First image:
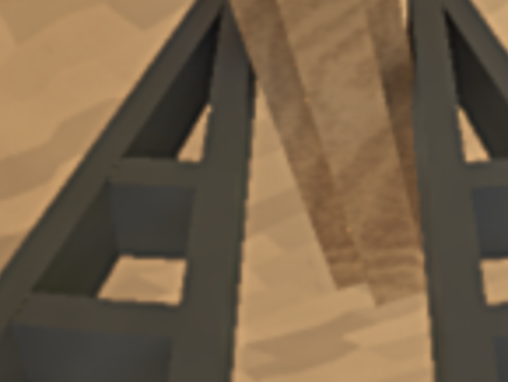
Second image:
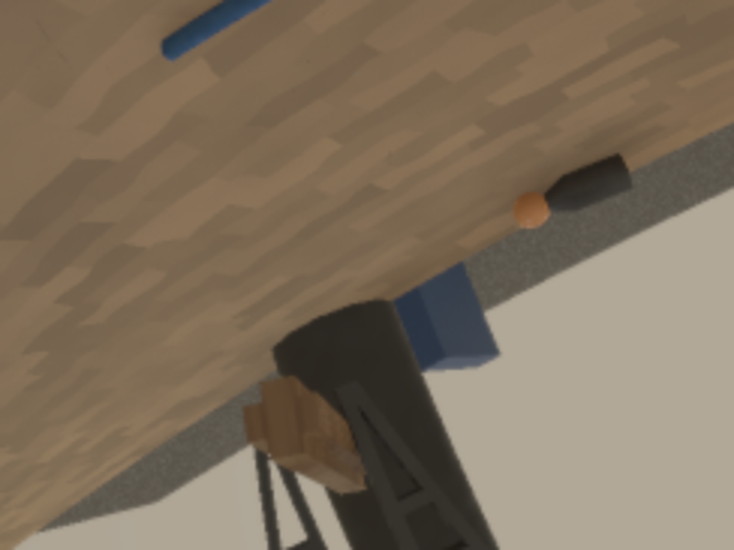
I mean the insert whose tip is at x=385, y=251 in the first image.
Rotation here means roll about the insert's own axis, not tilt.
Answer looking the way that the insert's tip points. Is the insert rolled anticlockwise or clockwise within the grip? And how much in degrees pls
anticlockwise, 14.7°
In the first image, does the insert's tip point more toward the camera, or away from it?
away
